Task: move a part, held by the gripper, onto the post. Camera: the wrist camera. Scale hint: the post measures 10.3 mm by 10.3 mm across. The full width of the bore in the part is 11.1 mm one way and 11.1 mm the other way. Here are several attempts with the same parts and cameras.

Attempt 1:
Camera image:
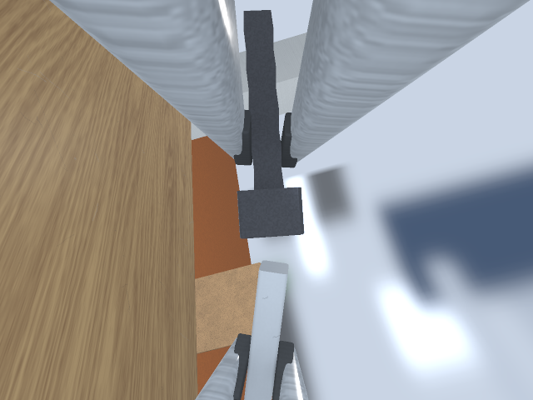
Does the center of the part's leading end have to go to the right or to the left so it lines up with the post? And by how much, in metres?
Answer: Right, 0.002 m
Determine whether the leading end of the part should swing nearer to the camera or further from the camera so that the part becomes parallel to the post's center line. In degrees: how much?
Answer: Further, 7 degrees
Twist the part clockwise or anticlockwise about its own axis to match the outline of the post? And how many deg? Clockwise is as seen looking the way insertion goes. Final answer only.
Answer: Clockwise, 8 degrees
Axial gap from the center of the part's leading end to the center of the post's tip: 0.014 m

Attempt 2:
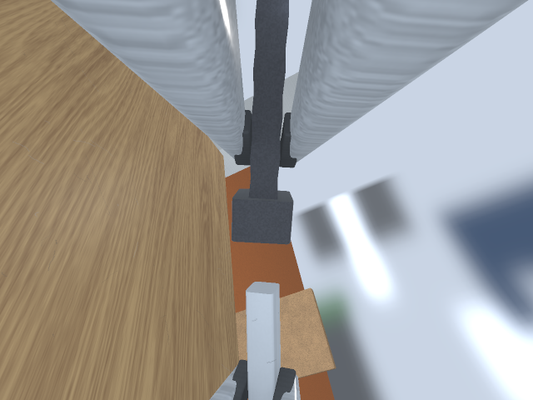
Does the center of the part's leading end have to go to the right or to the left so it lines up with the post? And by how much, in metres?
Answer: 0.000 m
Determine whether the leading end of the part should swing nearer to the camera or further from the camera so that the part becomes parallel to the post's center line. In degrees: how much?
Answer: Nearer, 11 degrees
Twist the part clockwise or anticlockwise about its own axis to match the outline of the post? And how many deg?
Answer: Clockwise, 17 degrees
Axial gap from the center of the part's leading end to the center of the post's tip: 0.020 m

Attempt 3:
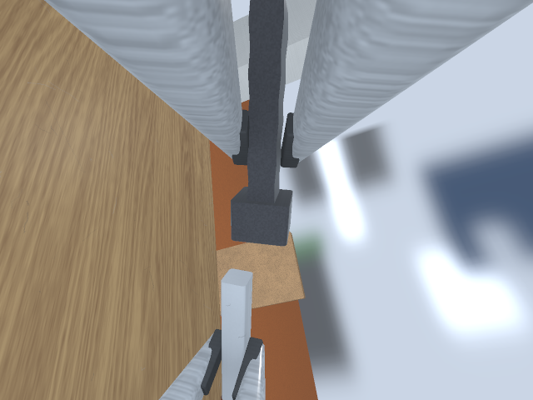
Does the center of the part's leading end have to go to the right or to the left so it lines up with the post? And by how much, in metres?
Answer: Left, 0.009 m
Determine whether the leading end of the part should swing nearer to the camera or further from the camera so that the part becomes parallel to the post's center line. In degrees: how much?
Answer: Nearer, 4 degrees
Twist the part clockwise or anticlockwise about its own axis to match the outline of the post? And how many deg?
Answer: Clockwise, 5 degrees
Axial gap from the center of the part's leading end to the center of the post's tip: 0.020 m

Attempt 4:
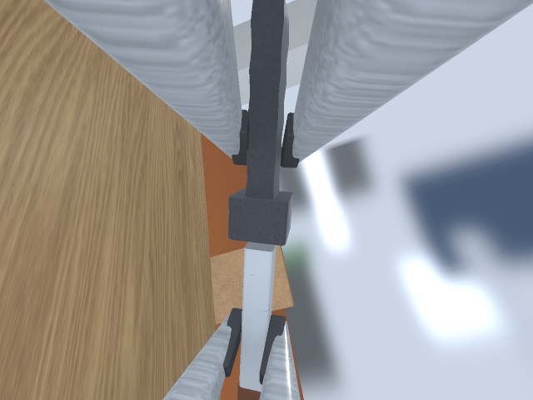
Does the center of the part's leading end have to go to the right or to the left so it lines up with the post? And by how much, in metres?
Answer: 0.000 m
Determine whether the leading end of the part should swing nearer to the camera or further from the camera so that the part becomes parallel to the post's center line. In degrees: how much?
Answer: 0 degrees
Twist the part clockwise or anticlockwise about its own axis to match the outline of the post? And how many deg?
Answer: 0 degrees
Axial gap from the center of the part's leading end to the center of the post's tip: 0.005 m

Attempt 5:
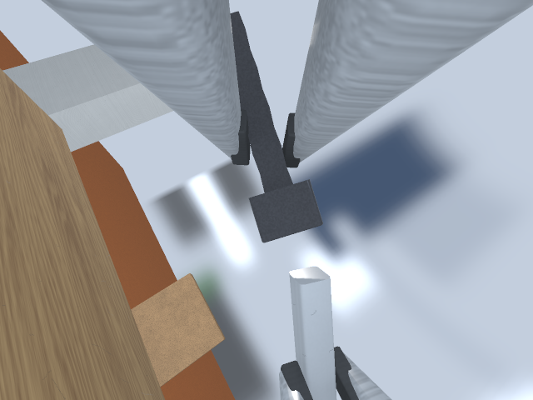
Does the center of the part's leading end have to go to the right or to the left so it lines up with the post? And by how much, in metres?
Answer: Right, 0.005 m
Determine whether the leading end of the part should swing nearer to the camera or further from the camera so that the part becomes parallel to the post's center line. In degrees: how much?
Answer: Further, 6 degrees
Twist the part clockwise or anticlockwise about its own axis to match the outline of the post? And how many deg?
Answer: Anticlockwise, 16 degrees
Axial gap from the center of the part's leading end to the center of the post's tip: 0.013 m

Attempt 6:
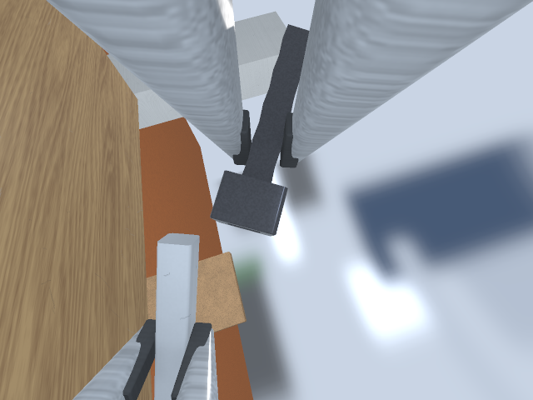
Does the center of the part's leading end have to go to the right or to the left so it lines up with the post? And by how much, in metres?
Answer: Left, 0.019 m
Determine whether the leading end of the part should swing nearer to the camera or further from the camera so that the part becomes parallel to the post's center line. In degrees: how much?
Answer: Further, 16 degrees
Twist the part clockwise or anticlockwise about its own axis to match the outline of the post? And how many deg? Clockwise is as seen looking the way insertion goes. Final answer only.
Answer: 0 degrees
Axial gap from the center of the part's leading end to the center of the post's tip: 0.005 m
